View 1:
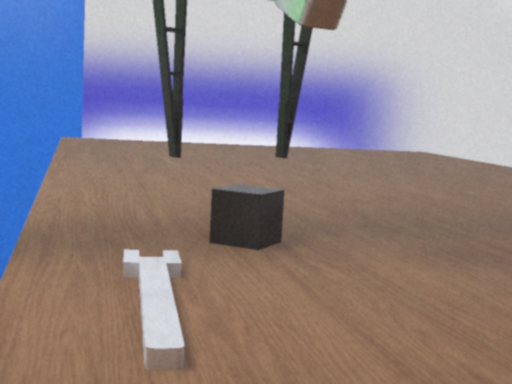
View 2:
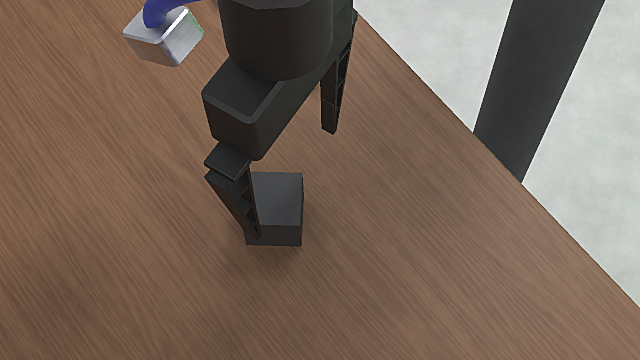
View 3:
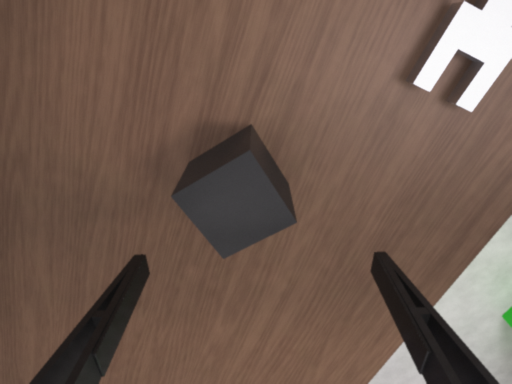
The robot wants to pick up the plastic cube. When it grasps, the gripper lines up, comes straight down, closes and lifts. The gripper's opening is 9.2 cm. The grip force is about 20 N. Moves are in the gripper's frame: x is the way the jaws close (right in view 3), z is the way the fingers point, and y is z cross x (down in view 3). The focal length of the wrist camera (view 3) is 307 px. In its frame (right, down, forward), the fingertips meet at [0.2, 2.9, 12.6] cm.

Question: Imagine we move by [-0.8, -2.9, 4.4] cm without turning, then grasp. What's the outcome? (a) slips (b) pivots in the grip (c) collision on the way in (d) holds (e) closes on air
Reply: a

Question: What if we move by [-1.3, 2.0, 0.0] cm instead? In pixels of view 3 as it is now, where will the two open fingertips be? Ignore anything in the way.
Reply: [127, 299] and [335, 297]

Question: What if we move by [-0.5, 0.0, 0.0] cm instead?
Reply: [136, 263] and [359, 261]
